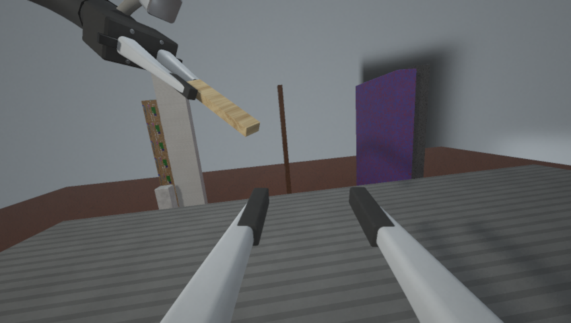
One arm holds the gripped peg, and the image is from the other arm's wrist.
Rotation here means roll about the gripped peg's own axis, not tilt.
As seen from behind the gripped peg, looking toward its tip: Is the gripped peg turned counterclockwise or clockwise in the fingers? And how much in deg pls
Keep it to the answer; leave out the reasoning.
22 degrees clockwise
